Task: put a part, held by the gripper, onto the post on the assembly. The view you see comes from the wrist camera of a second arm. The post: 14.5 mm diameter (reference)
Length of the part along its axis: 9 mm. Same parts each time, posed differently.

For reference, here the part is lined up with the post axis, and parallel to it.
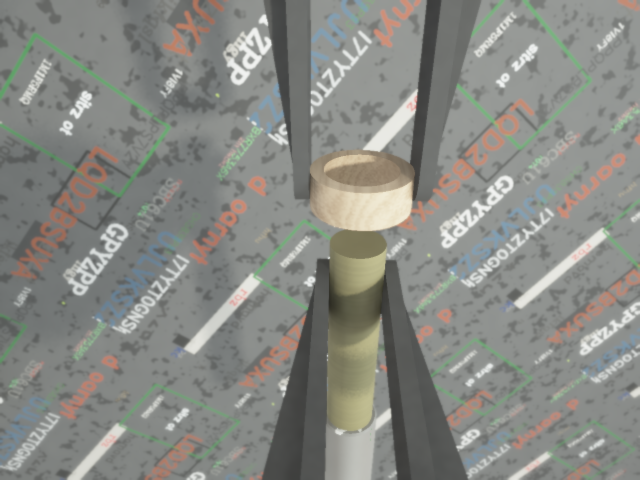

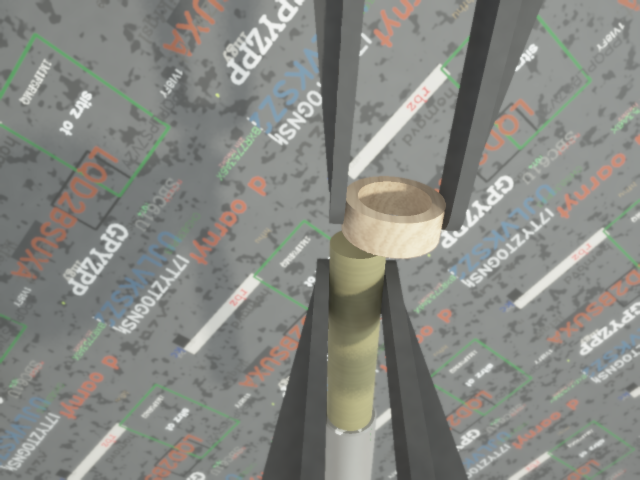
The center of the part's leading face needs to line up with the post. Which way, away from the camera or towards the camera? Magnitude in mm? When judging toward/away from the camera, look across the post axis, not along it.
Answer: 1 mm towards
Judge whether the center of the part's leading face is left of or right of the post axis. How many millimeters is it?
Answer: 8 mm right
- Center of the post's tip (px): (358, 242)
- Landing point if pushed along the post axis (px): (388, 242)
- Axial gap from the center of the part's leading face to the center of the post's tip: 3 mm

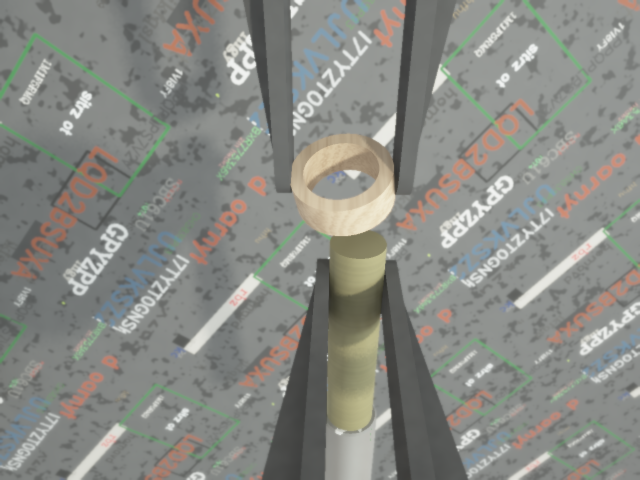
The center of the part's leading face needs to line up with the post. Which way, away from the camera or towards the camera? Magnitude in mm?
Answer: 3 mm towards
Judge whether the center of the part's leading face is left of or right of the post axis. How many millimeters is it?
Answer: 4 mm left
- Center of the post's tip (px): (358, 242)
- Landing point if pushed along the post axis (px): (344, 236)
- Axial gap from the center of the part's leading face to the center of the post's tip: 11 mm

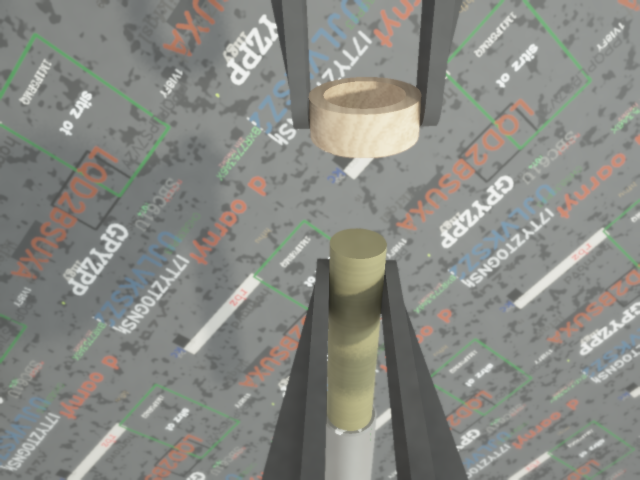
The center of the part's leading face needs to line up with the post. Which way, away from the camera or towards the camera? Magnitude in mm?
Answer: 2 mm towards
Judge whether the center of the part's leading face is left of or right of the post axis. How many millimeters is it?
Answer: 0 mm
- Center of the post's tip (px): (358, 242)
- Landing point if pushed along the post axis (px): (358, 238)
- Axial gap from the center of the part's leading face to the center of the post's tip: 28 mm

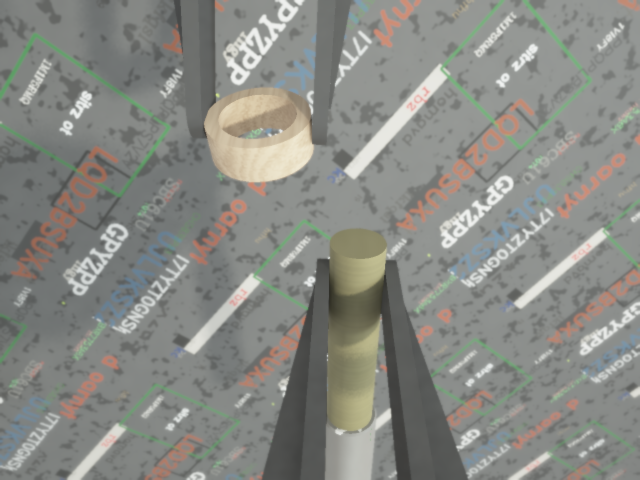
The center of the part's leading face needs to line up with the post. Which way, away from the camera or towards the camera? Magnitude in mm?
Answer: 7 mm towards
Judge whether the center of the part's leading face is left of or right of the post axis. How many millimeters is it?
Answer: 23 mm left
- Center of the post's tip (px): (358, 242)
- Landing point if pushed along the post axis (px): (268, 229)
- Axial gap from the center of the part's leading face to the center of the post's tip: 22 mm

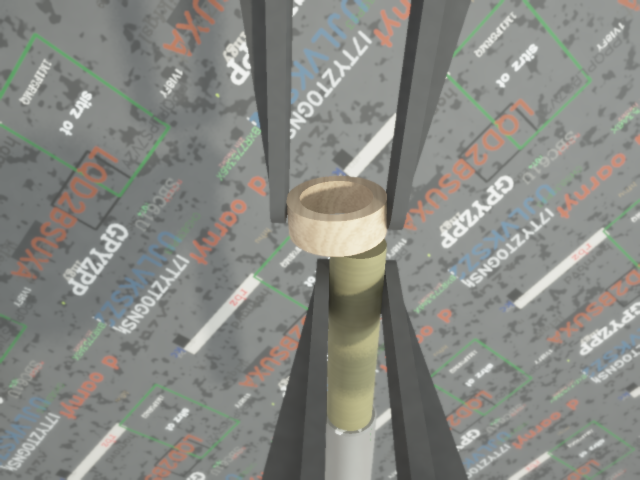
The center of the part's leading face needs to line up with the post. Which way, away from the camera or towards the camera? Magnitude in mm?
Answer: 0 mm
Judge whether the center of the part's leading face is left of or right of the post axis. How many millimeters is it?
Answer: 5 mm left
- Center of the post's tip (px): (358, 242)
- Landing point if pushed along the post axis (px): (337, 241)
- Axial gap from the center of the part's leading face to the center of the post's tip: 3 mm

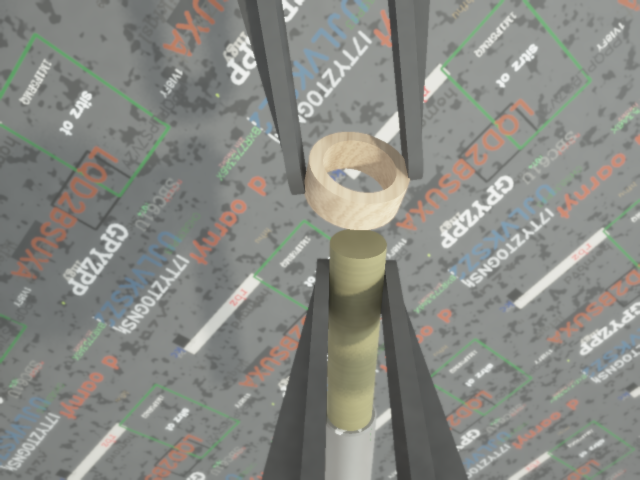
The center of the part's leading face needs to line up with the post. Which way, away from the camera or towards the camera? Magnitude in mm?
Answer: 5 mm towards
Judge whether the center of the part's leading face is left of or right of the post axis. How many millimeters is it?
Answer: 2 mm left
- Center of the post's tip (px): (358, 242)
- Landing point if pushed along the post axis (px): (349, 232)
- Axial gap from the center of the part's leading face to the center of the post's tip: 11 mm

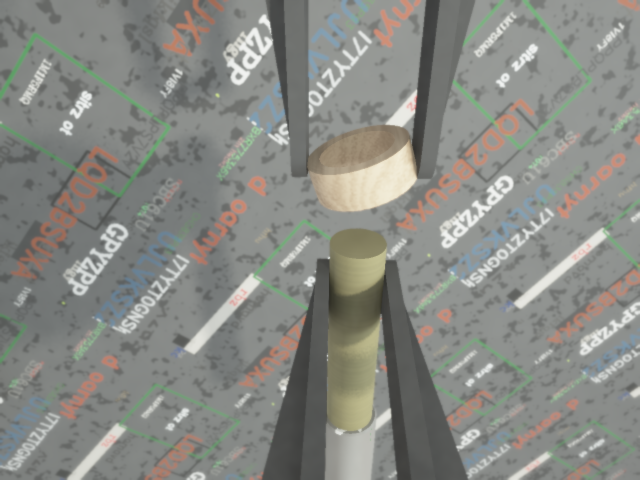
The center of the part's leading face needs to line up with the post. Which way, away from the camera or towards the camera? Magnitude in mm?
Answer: 1 mm towards
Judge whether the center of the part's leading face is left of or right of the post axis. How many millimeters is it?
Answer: 1 mm right
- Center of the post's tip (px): (358, 242)
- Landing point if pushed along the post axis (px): (363, 241)
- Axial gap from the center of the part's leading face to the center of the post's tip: 16 mm
